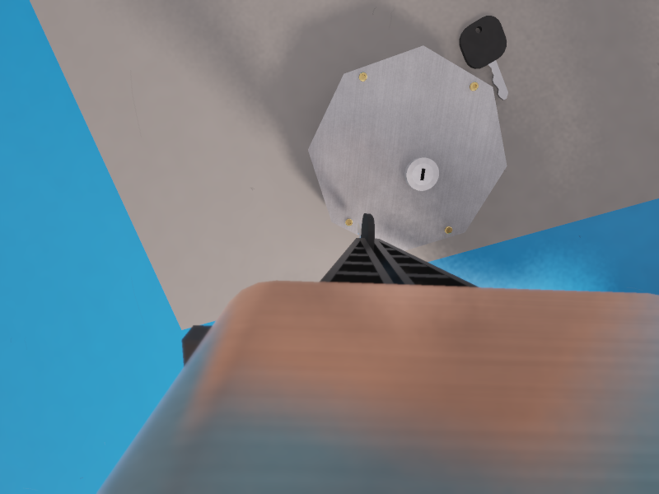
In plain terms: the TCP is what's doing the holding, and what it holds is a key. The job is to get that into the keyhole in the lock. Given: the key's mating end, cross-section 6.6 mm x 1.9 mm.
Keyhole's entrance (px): x=422, y=174
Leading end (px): x=358, y=227
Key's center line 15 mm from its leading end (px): x=361, y=232
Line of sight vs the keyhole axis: 15.6°
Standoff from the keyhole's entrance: 6 mm
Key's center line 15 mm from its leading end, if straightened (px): x=361, y=232
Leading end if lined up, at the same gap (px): x=425, y=175
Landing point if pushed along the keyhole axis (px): x=358, y=225

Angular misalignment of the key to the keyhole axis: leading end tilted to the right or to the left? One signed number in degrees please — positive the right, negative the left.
-0.6

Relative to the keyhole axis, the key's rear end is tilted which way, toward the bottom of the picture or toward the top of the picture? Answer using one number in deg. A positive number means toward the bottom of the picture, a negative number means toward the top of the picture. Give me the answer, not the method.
-0.7

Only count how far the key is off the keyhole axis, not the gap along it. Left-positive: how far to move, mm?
-37 mm

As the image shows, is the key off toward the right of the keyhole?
No

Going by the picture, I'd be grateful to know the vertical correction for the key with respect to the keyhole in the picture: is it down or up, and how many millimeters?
Up, 30 mm

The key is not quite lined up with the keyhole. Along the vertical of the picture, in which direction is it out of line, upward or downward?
Downward
